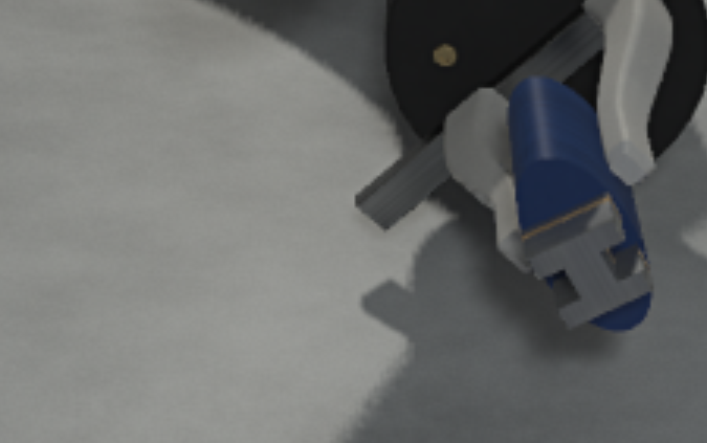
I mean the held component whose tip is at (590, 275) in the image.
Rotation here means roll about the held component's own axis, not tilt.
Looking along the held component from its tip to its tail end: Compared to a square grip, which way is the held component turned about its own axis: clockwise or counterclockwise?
Clockwise

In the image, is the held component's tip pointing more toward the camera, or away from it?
Toward
